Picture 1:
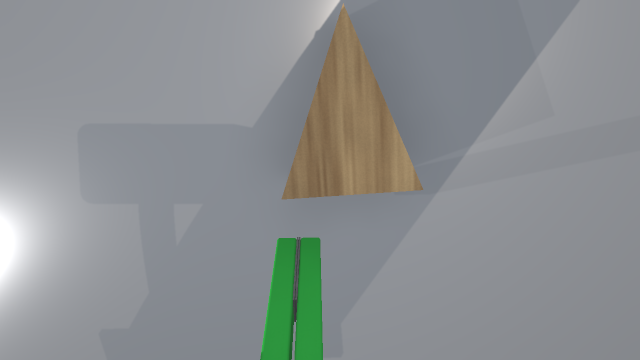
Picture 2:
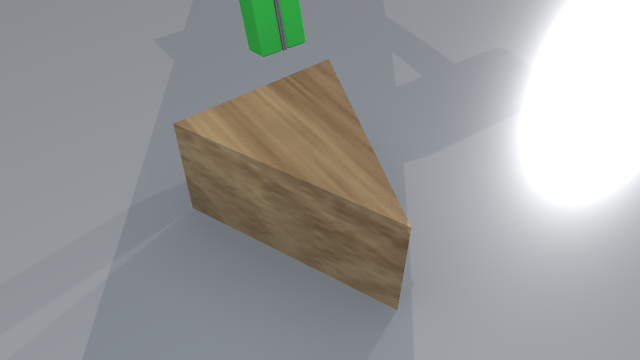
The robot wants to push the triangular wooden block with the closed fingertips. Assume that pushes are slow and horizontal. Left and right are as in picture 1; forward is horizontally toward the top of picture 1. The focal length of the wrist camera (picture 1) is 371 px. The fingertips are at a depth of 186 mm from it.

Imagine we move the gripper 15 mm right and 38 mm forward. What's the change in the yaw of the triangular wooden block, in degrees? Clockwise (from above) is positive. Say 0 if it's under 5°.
0
